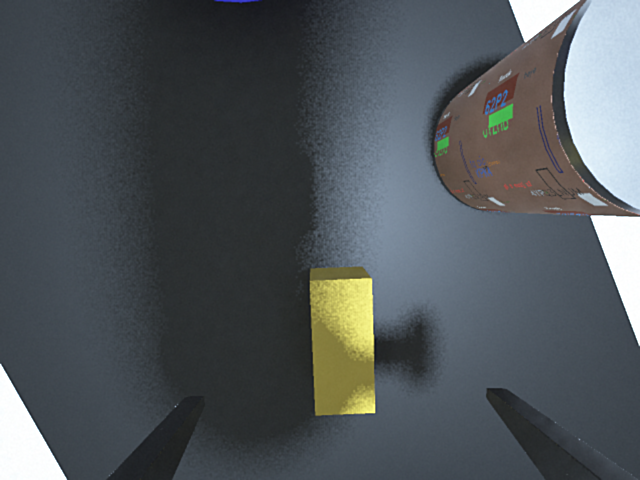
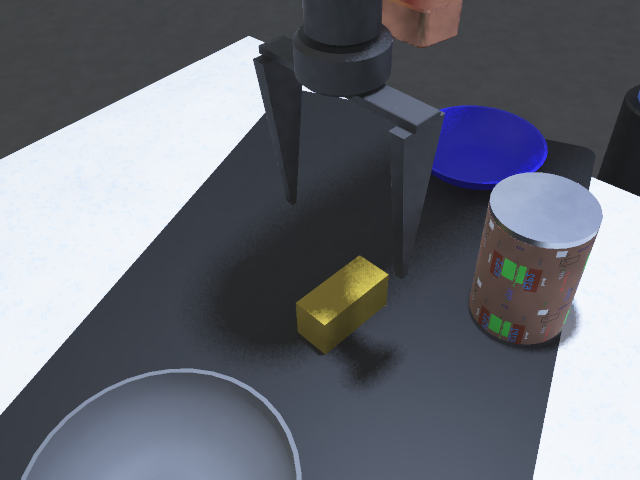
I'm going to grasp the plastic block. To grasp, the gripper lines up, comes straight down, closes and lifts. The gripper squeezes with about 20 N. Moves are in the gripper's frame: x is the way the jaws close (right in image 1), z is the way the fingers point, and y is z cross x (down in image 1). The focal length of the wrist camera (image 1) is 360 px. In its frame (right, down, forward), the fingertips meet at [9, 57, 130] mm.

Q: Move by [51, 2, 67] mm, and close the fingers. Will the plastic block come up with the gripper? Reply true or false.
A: false

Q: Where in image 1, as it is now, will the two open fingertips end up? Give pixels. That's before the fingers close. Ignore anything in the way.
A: [334, 334] and [519, 330]

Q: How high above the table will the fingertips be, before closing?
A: 18 mm

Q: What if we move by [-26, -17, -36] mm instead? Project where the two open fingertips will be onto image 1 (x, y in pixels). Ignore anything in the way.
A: [58, 416] and [454, 405]
